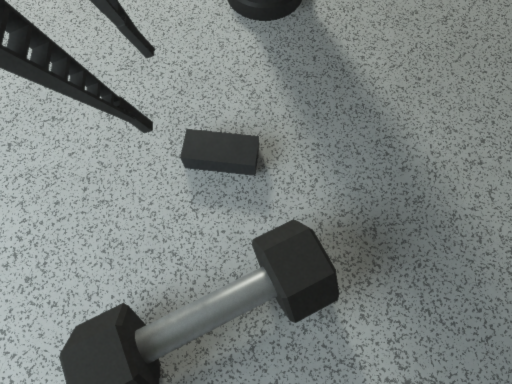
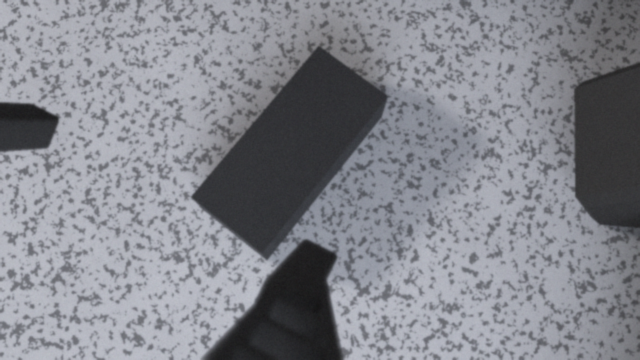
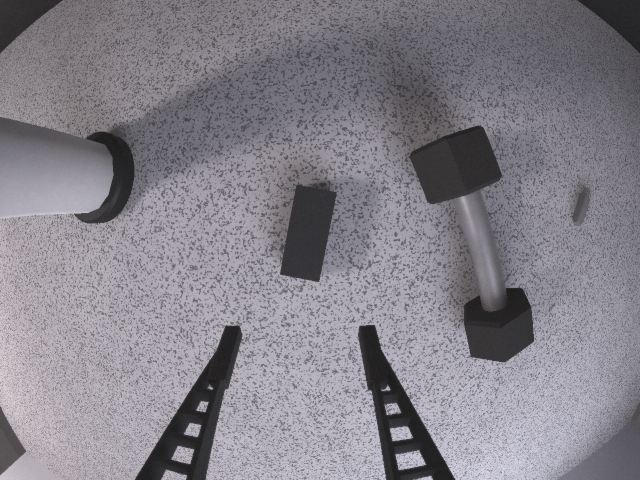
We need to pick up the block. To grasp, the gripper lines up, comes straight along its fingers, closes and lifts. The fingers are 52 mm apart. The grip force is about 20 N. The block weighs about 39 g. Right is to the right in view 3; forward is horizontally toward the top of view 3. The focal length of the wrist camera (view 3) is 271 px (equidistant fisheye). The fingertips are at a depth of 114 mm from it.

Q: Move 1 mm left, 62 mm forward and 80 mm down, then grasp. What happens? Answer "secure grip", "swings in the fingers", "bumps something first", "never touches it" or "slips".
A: never touches it

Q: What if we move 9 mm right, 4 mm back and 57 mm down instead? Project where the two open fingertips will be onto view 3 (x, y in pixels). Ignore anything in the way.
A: (278, 301) and (358, 299)

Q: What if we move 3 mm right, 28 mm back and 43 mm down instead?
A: (268, 344) and (351, 343)

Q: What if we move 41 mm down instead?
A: (260, 303) and (348, 302)

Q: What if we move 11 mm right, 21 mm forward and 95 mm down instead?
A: (286, 254) and (354, 253)

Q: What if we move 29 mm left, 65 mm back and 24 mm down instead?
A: (218, 402) and (299, 408)

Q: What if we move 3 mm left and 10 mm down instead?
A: (241, 322) and (349, 322)

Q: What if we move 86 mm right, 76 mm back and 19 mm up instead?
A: (417, 462) and (496, 439)

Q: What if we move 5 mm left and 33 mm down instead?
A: (247, 307) and (340, 307)
